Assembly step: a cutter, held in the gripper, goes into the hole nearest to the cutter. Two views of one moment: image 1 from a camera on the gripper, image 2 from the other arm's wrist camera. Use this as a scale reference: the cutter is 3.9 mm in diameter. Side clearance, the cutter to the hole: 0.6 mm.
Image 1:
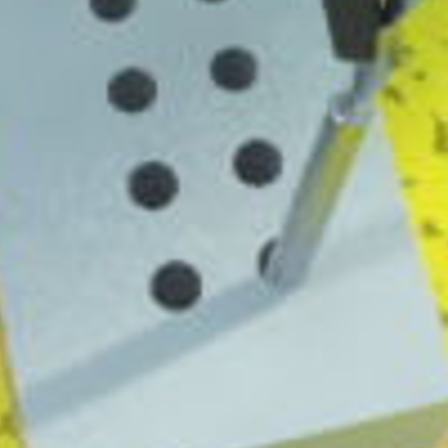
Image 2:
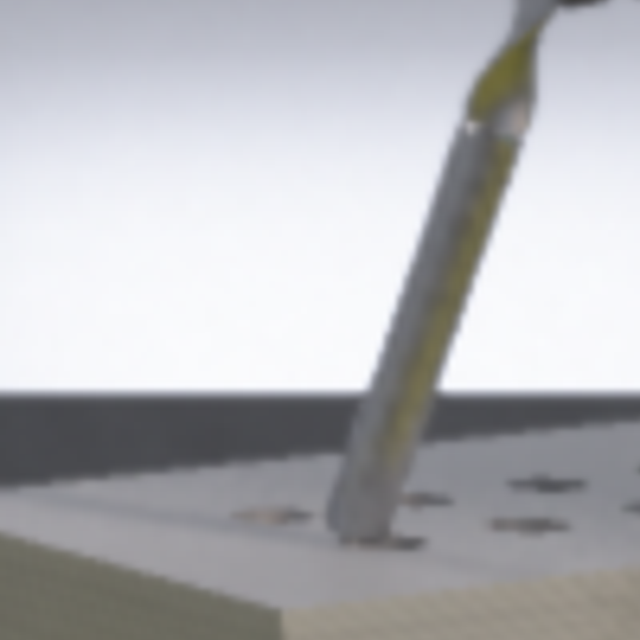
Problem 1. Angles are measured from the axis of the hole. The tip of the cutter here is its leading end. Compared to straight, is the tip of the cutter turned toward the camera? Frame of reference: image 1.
Yes

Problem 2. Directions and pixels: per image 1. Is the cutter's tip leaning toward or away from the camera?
It's leaning toward the camera.

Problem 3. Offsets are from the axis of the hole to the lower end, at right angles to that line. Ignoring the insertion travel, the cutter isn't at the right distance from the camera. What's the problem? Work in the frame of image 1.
It's too close to the camera.

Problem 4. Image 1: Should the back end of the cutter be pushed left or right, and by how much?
Left, 10°
